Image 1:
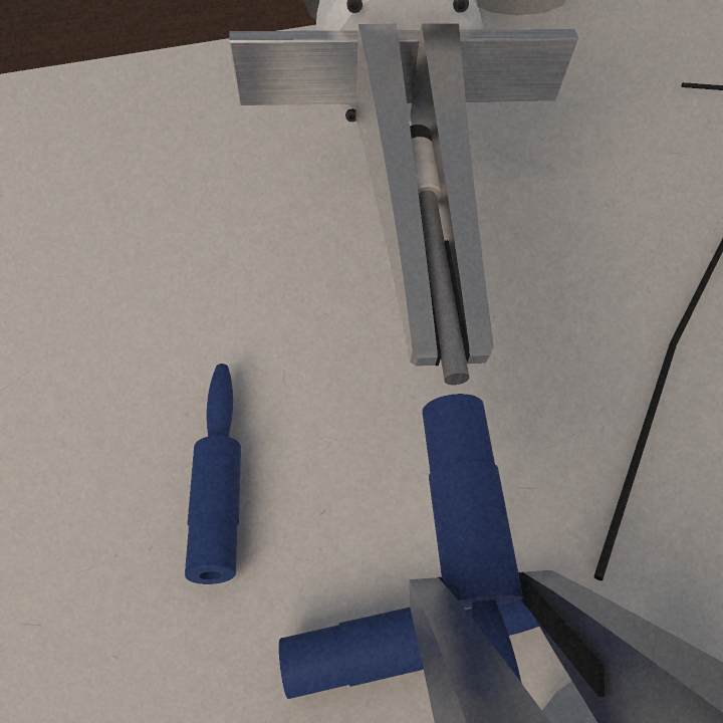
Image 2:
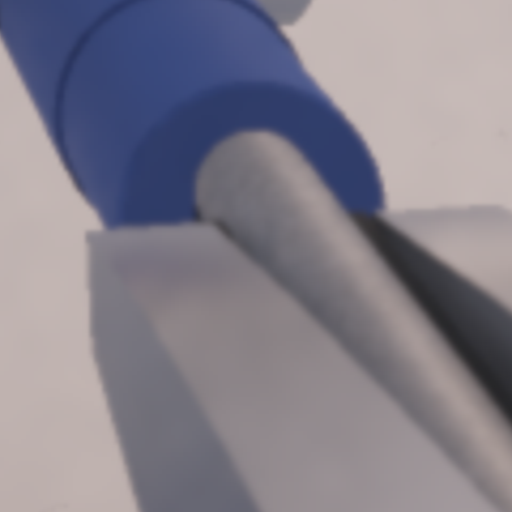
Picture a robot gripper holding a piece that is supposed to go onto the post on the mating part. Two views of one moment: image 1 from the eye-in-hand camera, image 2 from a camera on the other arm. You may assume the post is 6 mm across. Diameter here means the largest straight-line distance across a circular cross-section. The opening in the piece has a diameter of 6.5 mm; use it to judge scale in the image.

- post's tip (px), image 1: (456, 379)
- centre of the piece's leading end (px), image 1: (452, 407)
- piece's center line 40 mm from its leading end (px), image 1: (481, 583)
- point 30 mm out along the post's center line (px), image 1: (477, 503)
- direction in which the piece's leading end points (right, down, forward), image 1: [-0.07, -0.86, 0.50]
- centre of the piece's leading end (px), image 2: (253, 219)
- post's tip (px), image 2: (254, 190)
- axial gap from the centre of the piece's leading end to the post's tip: 5.6 mm
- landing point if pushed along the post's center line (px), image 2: (281, 261)
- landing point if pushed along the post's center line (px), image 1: (449, 386)
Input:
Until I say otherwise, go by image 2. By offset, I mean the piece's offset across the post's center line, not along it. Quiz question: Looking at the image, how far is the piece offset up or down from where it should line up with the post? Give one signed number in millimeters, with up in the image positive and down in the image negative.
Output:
-3.6 mm
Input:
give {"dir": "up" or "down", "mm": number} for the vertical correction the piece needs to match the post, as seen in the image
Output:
{"dir": "up", "mm": 3.6}
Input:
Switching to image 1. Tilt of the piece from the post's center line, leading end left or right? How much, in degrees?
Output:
0 deg
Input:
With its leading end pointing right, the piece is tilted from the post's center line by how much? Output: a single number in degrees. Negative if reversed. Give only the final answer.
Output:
0
